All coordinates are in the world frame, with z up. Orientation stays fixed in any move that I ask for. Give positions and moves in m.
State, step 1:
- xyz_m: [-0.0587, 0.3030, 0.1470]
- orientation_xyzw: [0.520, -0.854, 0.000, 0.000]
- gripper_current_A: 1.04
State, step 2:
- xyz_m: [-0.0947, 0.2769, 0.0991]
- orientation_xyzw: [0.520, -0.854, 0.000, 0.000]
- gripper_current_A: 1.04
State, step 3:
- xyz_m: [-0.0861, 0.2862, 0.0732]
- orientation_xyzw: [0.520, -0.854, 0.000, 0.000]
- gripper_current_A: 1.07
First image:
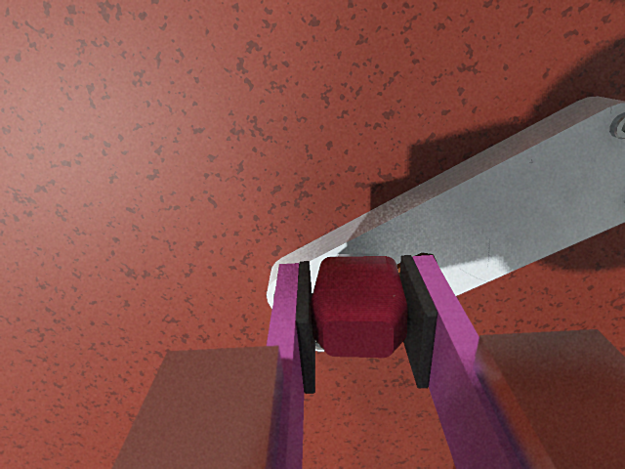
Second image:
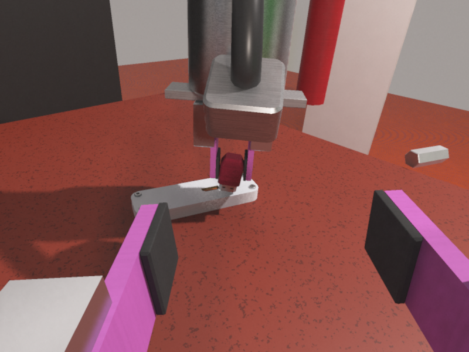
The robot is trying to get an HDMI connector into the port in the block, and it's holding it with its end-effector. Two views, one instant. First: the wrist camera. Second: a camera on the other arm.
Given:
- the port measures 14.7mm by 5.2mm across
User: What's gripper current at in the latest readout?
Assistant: 1.07 A
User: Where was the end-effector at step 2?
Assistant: [-0.0947, 0.2769, 0.0991]
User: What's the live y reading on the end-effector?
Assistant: 0.2862
